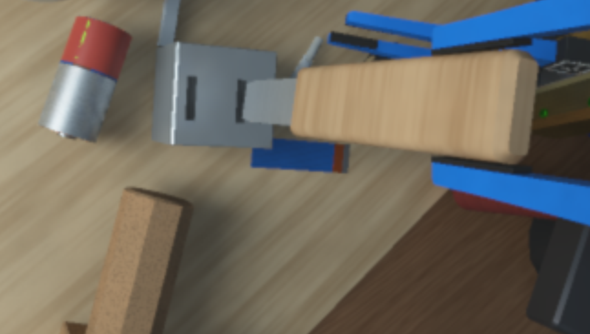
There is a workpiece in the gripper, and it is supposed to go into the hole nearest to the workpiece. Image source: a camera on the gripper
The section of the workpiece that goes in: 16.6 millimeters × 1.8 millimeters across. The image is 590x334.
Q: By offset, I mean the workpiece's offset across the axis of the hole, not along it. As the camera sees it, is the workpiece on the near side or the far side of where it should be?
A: the near side
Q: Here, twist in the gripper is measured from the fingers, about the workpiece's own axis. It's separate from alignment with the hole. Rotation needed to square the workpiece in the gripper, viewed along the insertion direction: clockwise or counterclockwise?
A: Counterclockwise
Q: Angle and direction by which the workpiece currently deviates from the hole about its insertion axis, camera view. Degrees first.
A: 5.0° clockwise
